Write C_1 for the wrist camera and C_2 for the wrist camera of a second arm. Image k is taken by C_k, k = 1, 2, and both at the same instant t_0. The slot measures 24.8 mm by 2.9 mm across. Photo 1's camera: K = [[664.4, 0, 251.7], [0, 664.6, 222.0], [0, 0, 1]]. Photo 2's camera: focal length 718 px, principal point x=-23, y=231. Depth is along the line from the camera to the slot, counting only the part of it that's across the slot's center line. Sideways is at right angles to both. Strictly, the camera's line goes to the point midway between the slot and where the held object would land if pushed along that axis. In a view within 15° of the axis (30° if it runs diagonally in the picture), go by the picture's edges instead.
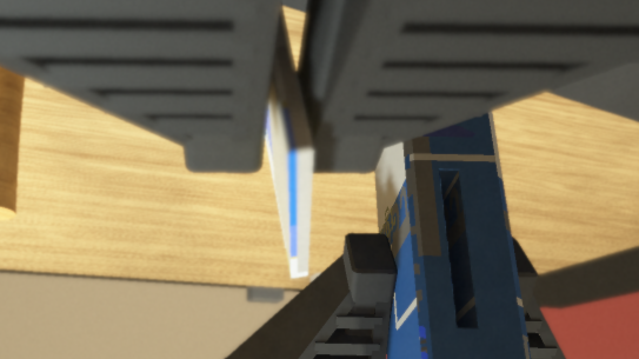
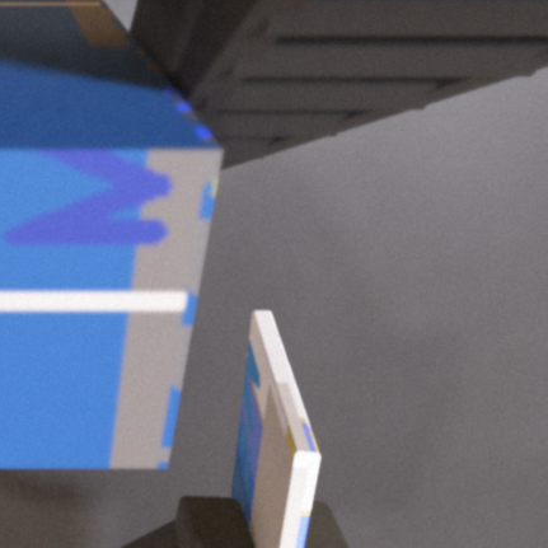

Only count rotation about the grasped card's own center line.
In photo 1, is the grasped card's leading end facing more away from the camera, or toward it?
away
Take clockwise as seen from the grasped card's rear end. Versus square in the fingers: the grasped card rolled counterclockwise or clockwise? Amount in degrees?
counterclockwise, 7.8 degrees
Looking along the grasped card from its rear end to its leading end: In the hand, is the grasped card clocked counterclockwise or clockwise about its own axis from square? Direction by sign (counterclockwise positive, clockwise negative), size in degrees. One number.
+7.8
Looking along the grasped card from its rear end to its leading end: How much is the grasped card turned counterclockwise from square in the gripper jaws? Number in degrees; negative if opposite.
+7.8
